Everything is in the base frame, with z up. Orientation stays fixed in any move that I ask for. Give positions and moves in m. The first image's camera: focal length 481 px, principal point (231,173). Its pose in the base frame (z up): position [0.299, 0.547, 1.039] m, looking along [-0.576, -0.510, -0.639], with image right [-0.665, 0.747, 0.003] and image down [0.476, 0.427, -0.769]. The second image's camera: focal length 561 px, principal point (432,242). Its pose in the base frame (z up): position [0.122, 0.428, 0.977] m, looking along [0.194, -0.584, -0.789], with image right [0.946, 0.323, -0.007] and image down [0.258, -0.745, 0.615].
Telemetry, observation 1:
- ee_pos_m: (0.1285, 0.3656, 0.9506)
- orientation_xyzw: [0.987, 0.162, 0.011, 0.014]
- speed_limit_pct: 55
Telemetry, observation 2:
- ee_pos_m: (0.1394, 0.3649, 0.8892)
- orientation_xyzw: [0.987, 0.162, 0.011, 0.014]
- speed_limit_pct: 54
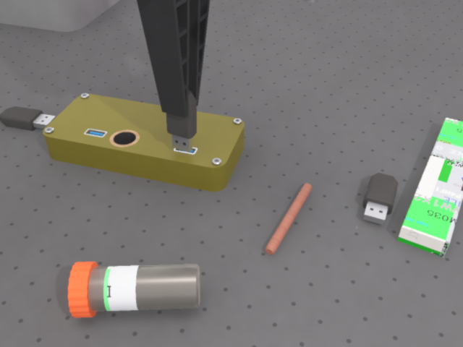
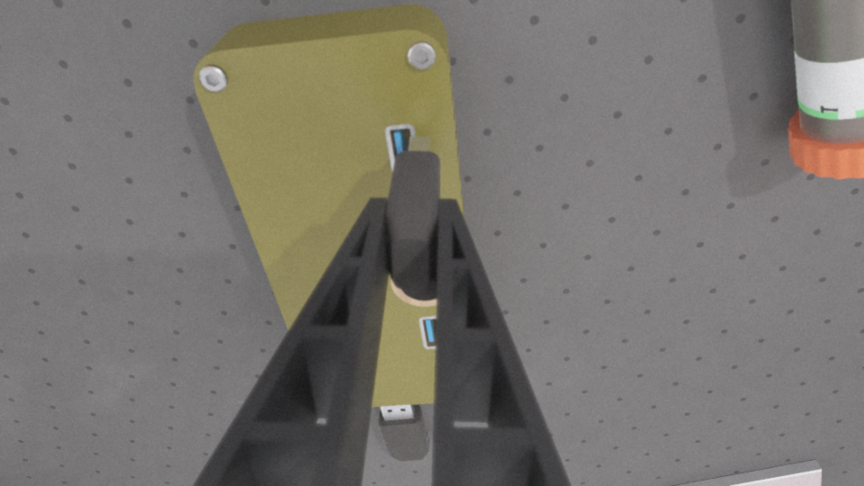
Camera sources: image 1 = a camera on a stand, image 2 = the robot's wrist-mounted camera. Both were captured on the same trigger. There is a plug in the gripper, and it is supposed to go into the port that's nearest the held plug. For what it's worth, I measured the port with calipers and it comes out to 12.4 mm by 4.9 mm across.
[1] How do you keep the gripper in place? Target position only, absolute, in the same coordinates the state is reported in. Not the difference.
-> (0.1394, 0.3649, 0.8892)

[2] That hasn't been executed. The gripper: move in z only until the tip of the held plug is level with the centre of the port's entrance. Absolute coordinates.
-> (0.1394, 0.3649, 0.8854)
